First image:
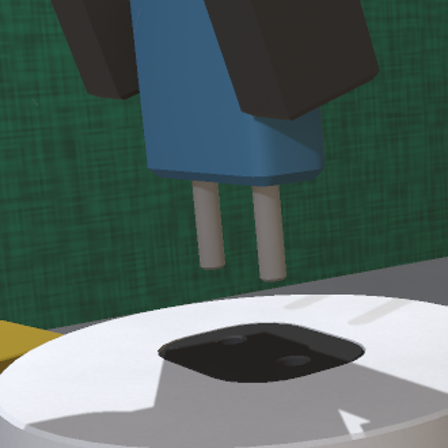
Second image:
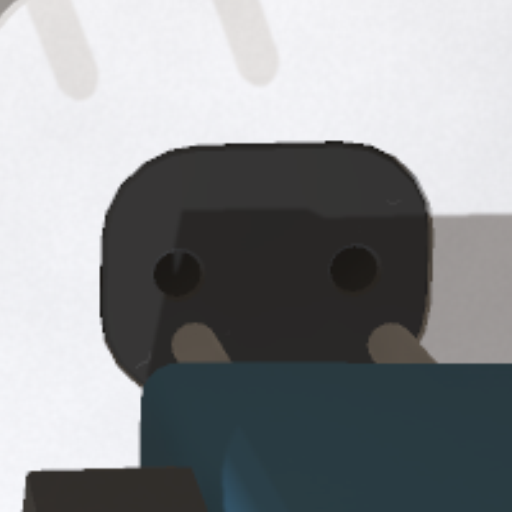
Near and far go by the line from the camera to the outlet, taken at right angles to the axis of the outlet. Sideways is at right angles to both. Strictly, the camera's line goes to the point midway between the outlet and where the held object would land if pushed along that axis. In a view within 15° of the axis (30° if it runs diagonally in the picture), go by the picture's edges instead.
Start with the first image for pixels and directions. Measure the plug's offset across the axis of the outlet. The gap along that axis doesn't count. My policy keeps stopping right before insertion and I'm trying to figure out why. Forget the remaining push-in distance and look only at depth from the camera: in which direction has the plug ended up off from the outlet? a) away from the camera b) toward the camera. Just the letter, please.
a
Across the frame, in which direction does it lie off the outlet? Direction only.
left
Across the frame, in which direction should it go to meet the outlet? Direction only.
right
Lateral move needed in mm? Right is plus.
2.3 mm
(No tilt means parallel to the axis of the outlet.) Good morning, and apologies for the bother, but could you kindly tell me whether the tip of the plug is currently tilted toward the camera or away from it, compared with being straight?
Toward
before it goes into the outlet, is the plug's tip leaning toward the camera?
yes
